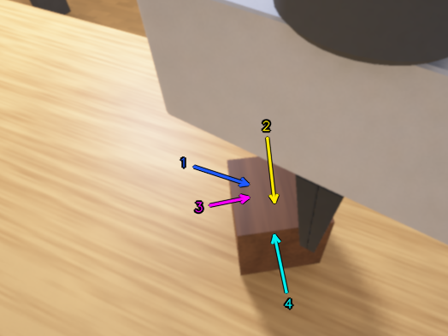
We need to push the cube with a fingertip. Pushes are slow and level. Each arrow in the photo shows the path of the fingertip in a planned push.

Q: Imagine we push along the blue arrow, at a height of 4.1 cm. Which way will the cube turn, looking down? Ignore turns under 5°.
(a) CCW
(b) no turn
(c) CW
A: c
